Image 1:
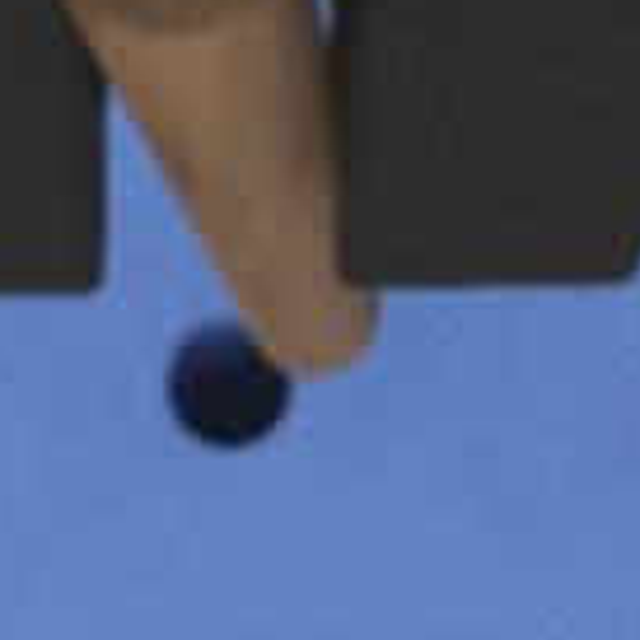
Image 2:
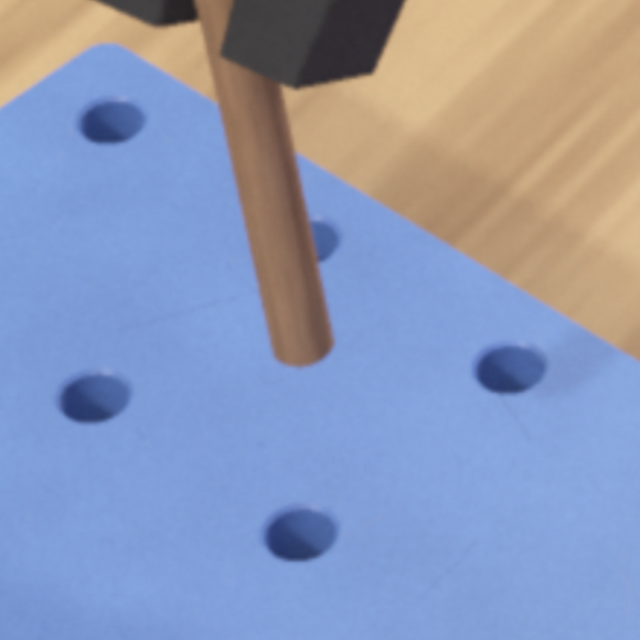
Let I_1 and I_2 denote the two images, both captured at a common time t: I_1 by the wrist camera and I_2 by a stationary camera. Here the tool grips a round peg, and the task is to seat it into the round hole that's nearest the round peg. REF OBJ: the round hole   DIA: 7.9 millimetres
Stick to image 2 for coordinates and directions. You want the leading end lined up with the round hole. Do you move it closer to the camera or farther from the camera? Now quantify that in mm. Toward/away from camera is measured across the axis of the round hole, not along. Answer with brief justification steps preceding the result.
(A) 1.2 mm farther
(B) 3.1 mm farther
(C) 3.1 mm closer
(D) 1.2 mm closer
Leading end at [304, 350], round hole at [300, 532]
Gap along the axis ≈ 30.9 mm
Pushed straight in, it lands at [329, 548]
Its miss has a component of 20.3 px closer to the camera
Scale that way ≈ 6.62 px/mm
Offset = 20.3 / 6.62 = 3.1 mm
=> B
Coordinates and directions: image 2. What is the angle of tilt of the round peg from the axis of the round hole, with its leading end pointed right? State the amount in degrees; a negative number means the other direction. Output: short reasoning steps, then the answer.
Leading end at [304, 350]
30 mm back along its center line: [257, 132]
If it were straight, that would be at [278, 142]
The difference has a component of 19.0 px left
At about 9.98 px/mm, that's 19.0 / 9.98 = 1.9 mm
Its tail end leans asin(1.9 / 30) = 4° that way, so its leading end points right
=> 4
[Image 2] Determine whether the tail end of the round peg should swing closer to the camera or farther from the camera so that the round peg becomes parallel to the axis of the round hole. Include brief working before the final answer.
If it were straight, the round peg would be seen about 45° from end-on
It's seen about 50° from end-on
Its tail end leans 50 - 45 = 5° farther from the camera, so its leading end points closer to the camera
=> closer
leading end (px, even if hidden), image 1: [315, 311]
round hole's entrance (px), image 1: [230, 383]
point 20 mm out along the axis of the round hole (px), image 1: [231, 339]
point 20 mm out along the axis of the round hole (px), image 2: [283, 406]
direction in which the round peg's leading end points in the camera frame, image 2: [0.04, 0.80, 0.60]
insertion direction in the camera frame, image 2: [-0.04, 0.76, 0.65]
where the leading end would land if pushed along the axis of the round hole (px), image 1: [296, 386]
